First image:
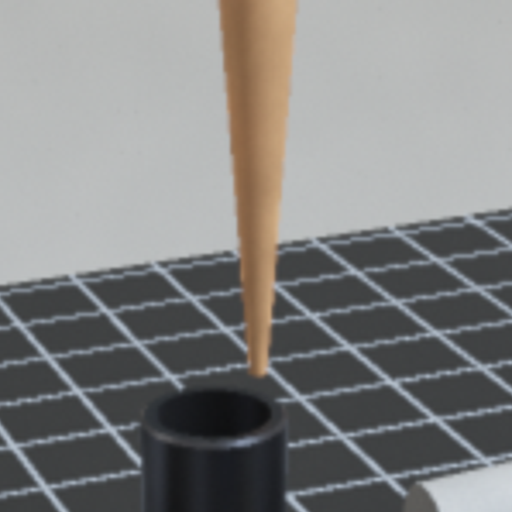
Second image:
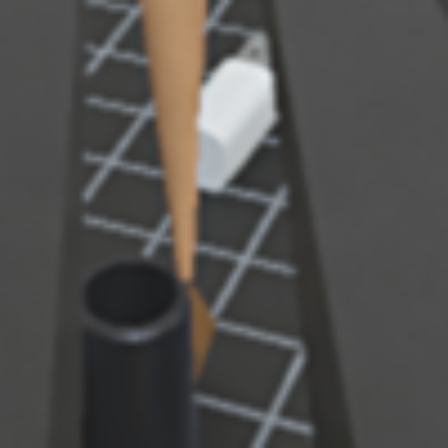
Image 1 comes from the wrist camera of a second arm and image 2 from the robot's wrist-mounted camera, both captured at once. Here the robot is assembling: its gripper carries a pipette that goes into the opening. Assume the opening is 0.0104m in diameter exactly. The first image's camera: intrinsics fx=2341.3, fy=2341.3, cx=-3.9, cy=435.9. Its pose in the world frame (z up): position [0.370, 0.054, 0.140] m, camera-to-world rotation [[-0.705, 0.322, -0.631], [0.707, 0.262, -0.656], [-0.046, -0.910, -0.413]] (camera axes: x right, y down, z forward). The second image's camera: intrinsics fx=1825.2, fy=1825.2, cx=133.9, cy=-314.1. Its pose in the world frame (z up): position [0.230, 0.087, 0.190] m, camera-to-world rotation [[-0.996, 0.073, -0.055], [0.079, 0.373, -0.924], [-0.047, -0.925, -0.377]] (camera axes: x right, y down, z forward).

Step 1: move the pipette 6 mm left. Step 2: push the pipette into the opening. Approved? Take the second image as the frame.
Yes. It's already straight, so go ahead.
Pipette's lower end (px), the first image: (257, 372)
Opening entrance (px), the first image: (213, 413)
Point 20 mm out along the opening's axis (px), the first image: (211, 199)
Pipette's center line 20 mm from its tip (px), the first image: (257, 160)
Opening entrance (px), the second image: (130, 293)
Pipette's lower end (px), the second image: (185, 274)
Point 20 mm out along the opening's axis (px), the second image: (120, 139)
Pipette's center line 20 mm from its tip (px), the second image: (178, 119)
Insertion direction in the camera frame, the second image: [0.05, 0.92, 0.38]
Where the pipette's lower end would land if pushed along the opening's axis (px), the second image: (186, 289)
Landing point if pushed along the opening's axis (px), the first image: (257, 392)
